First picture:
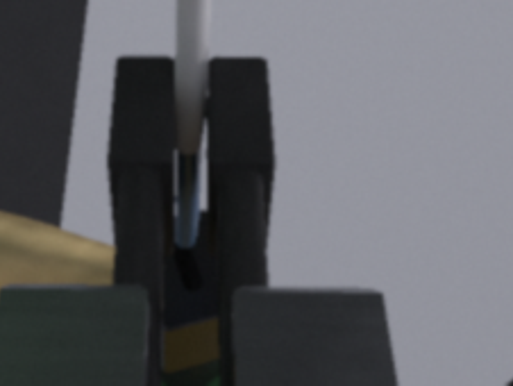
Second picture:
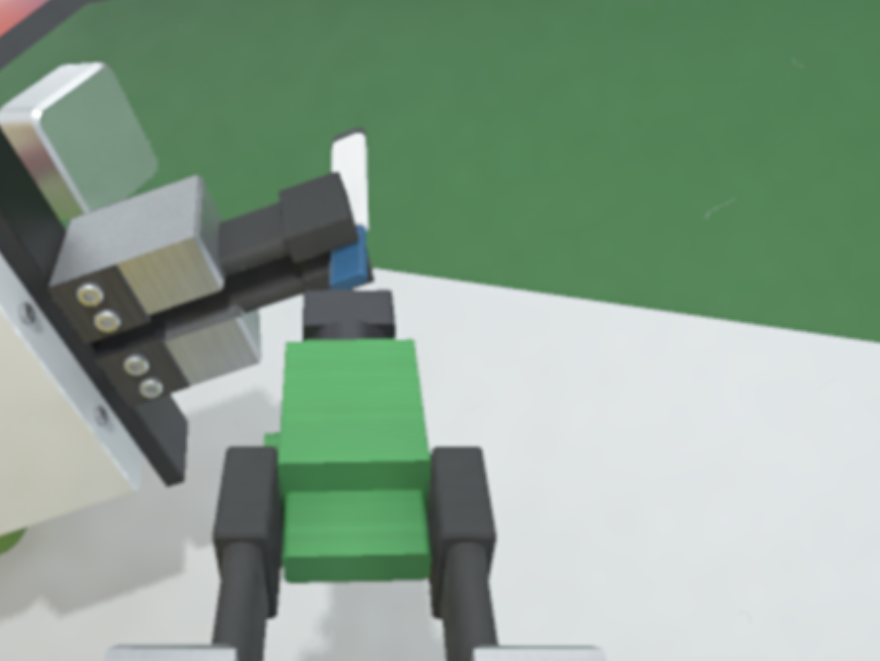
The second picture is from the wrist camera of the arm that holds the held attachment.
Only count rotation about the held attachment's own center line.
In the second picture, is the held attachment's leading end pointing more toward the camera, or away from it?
away
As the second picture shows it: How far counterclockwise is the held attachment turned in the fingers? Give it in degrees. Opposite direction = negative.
0.0
